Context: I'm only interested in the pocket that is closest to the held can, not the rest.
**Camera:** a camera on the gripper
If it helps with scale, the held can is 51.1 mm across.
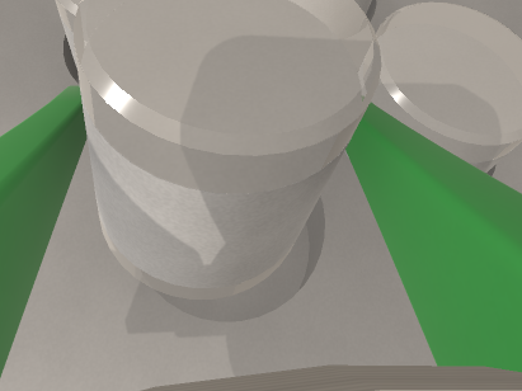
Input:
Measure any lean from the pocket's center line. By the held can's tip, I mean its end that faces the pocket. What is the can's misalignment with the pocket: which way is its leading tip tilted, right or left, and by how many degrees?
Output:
Left, 3 degrees
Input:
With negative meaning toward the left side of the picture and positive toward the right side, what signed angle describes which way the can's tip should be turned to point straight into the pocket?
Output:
+3°
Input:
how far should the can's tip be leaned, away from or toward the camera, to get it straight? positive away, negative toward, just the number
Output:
+7°
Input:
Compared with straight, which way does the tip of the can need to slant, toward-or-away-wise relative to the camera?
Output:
Away from the camera
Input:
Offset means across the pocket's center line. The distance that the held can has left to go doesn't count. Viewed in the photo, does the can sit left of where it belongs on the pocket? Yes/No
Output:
Yes
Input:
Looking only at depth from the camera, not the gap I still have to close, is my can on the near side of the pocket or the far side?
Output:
It's on the near side.
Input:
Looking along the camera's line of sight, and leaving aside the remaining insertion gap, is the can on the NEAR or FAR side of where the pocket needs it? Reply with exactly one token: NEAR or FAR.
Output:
NEAR
